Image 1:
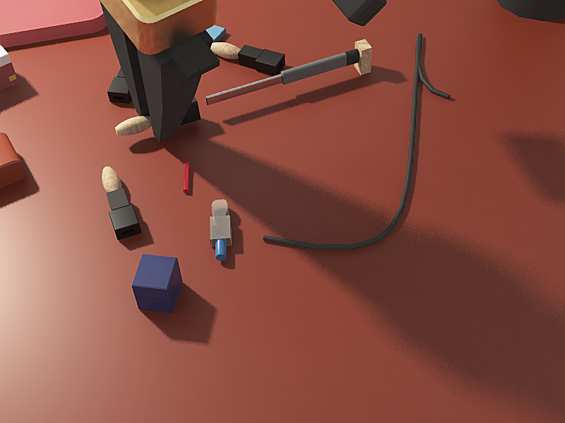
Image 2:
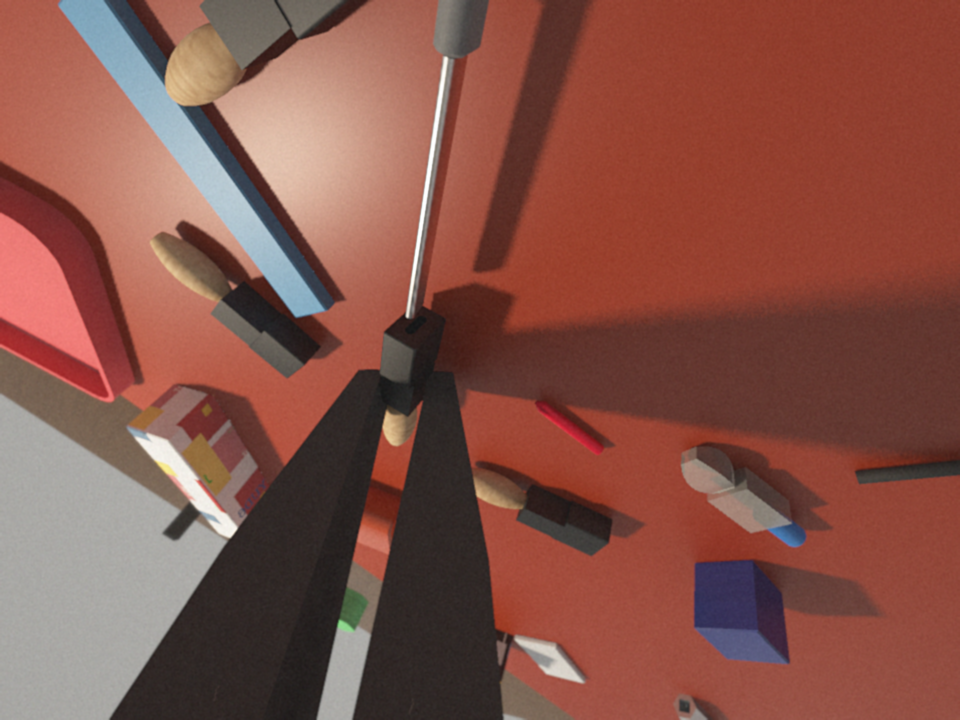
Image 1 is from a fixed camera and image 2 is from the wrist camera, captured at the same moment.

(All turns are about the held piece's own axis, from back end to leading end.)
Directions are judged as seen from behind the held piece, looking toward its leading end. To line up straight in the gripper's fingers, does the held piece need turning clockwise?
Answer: Yes
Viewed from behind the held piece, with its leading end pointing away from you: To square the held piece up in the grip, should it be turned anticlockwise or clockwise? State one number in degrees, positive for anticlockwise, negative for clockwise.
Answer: -26
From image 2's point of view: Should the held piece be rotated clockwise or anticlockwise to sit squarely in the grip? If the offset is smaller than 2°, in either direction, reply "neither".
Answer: Anticlockwise
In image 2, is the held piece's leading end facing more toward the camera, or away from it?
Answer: Toward
